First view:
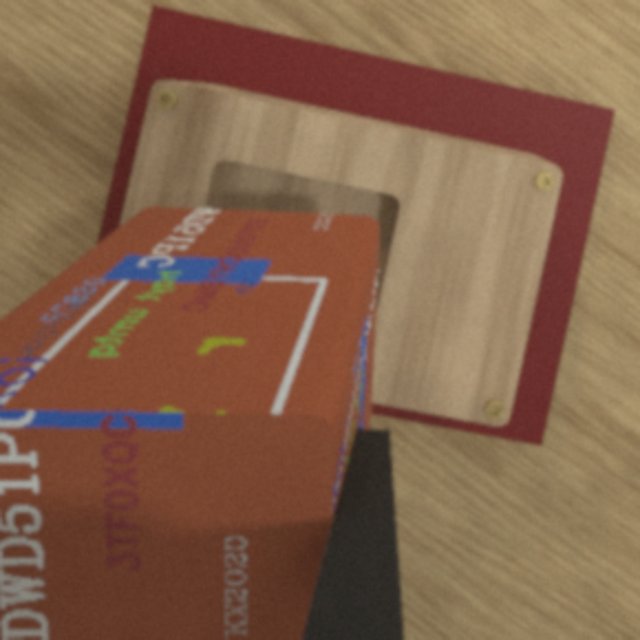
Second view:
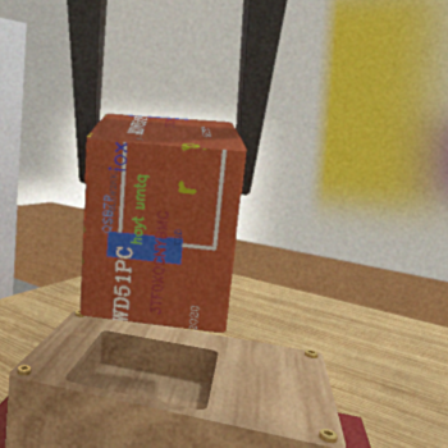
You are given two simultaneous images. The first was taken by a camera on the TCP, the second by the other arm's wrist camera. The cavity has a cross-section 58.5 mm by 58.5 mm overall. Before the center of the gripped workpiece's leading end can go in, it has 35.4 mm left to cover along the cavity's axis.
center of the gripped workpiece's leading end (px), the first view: (259, 320)
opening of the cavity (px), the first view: (288, 270)
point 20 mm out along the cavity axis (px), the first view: (271, 289)
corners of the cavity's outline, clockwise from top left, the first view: (215, 157), (402, 196), (361, 381), (171, 345)
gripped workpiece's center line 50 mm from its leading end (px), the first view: (179, 475)
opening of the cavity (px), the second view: (146, 364)
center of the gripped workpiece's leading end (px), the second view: (154, 288)
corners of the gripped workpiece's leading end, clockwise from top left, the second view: (99, 254), (217, 267), (227, 334), (78, 315)
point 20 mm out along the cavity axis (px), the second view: (149, 320)
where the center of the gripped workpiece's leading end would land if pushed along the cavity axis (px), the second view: (149, 367)
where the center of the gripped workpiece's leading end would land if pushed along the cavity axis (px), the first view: (292, 279)

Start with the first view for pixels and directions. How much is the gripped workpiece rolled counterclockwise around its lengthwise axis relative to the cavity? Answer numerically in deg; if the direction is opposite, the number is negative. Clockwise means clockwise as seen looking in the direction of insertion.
9

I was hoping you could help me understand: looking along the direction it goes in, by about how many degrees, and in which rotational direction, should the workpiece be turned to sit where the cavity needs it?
9° clockwise

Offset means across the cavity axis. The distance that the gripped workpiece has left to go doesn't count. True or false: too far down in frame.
True

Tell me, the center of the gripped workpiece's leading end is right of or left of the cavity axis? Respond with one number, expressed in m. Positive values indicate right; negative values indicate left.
0.0012

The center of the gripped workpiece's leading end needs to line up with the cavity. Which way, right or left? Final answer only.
left

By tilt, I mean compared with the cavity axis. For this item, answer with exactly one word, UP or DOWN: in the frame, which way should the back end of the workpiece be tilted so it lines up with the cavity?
UP

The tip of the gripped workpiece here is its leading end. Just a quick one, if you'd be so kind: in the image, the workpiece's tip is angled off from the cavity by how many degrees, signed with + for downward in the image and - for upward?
-11°
